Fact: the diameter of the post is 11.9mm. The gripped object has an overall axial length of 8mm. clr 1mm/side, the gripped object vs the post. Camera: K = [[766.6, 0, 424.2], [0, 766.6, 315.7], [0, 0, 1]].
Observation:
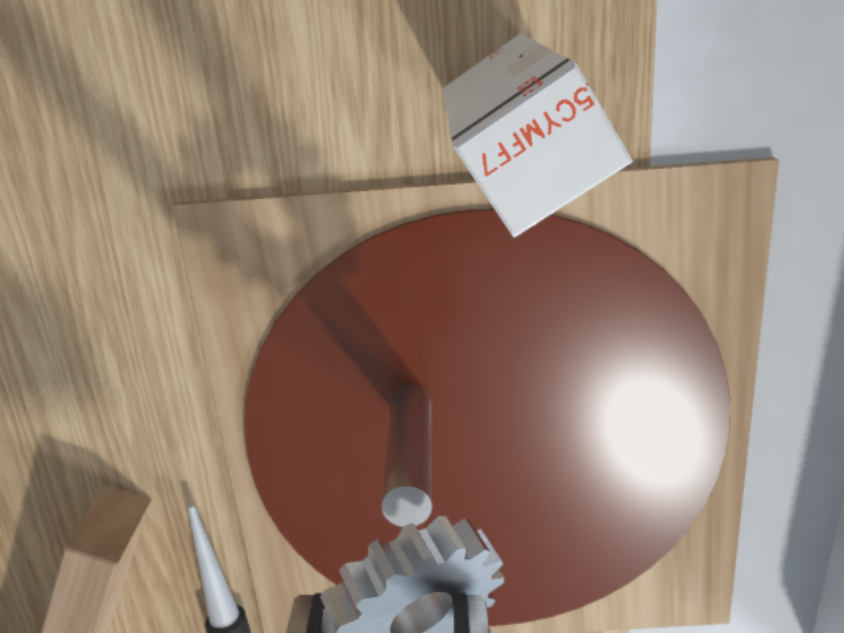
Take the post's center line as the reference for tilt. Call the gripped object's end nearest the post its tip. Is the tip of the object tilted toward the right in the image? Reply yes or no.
no
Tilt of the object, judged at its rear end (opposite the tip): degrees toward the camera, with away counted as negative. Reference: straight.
-14.9°
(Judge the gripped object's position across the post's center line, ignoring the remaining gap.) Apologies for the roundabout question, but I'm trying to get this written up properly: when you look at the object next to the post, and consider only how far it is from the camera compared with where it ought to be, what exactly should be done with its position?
Move it farther from the camera
